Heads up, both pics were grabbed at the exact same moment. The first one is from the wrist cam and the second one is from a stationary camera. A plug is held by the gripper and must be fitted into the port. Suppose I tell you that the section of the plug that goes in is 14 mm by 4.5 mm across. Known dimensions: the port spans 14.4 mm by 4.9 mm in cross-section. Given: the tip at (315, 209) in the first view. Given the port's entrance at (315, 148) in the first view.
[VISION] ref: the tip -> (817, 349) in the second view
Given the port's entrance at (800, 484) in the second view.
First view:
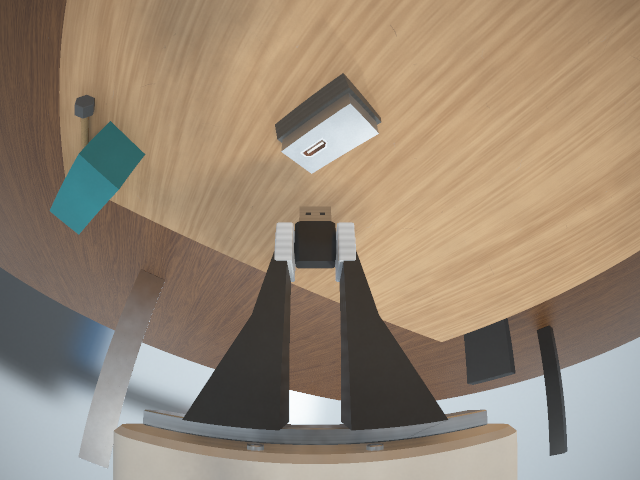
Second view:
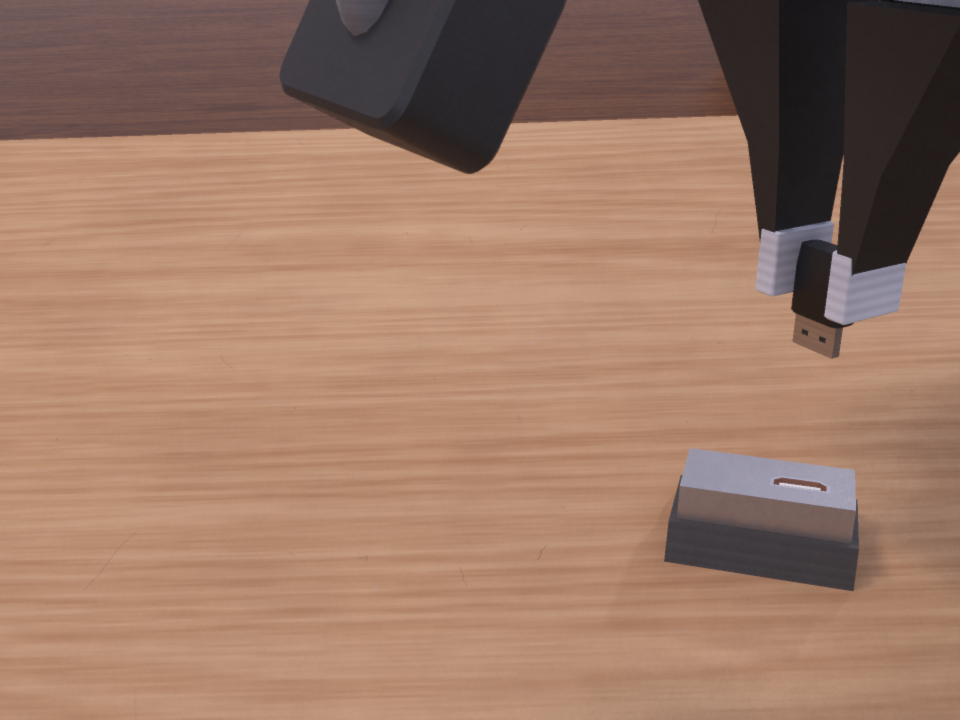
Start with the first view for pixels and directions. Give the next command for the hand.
Roll the plug 42° counterclockwise, as seen from its tail end. Then push it straight in.
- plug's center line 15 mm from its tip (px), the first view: (315, 237)
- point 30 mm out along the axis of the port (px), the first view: (315, 190)
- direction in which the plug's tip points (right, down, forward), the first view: [0.00, -0.88, 0.48]
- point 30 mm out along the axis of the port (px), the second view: (813, 386)
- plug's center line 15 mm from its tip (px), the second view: (824, 296)
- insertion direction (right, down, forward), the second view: [-0.01, 0.92, 0.38]
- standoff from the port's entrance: 40.8 mm
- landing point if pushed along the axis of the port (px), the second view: (799, 484)
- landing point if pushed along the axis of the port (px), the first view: (315, 148)
